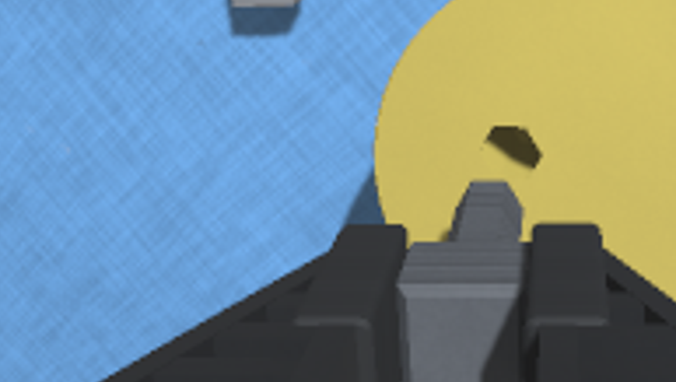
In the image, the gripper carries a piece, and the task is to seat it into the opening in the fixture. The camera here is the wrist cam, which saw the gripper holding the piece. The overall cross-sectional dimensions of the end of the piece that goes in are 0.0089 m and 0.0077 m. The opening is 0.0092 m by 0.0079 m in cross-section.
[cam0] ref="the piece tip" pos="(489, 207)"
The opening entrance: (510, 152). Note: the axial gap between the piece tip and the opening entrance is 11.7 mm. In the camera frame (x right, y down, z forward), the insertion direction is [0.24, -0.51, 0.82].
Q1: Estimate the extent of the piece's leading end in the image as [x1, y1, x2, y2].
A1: [462, 183, 517, 231]

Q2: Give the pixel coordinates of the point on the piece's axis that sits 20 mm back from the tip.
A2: (479, 262)

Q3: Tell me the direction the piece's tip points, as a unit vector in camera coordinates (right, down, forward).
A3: [0.00, -0.40, 0.91]

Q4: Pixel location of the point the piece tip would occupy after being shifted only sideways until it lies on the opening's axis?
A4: (485, 187)

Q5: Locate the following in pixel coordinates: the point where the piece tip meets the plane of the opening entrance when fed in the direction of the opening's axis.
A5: (514, 171)

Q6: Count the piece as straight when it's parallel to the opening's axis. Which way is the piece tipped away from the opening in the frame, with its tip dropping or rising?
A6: dropping

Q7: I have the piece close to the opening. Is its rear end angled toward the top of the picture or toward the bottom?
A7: Top

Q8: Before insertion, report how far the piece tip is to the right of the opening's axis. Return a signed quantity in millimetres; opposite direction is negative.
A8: 0.5

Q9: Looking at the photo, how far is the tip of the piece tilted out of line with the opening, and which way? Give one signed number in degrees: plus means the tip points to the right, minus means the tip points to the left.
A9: -14°

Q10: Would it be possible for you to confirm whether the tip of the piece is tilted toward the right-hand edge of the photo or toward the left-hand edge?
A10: It is tilted toward the left-hand edge.

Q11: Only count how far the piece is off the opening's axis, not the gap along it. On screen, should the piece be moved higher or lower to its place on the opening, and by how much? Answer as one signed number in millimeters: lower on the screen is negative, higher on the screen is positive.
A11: +2.8 mm
